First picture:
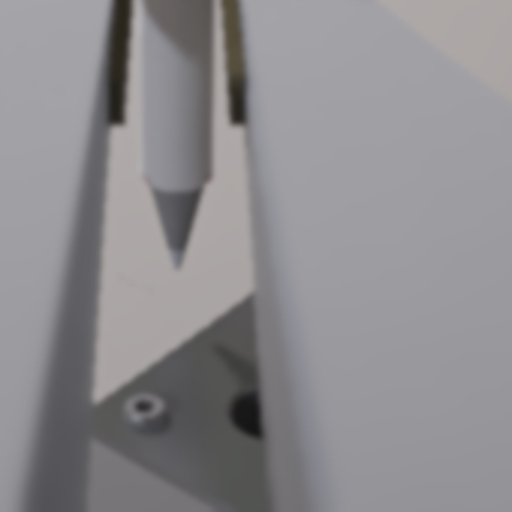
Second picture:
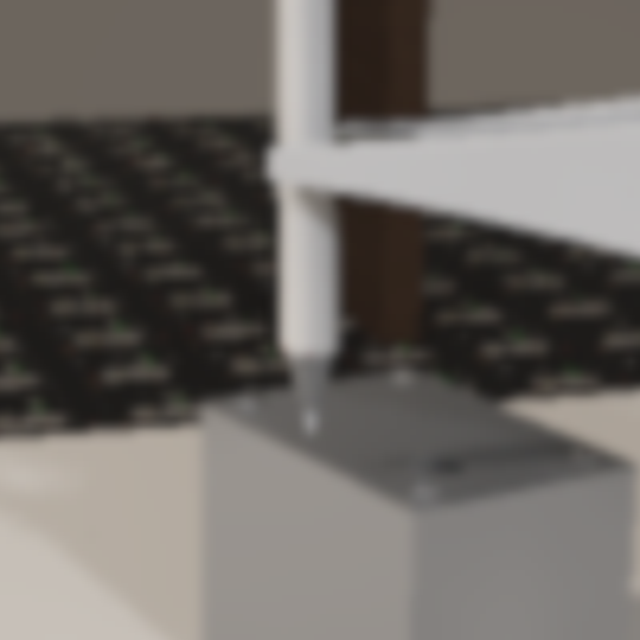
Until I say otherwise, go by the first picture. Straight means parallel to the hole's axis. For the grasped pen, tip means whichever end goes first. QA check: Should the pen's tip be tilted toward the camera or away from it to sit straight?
The tip should be tilted 2° away from the camera.
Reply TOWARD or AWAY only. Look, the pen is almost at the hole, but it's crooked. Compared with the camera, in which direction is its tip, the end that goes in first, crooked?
TOWARD
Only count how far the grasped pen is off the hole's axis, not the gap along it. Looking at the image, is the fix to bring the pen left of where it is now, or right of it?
The fix is to bring it right.
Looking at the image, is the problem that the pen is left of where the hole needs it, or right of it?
It's left of it.
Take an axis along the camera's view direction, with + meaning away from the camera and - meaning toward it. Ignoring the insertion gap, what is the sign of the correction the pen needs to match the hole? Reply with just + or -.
-
